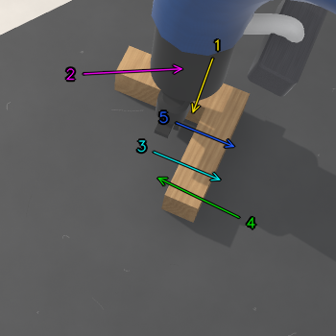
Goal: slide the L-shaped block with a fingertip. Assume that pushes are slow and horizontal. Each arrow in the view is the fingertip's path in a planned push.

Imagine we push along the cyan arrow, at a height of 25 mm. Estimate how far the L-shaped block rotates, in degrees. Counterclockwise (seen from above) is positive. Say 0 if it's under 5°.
28
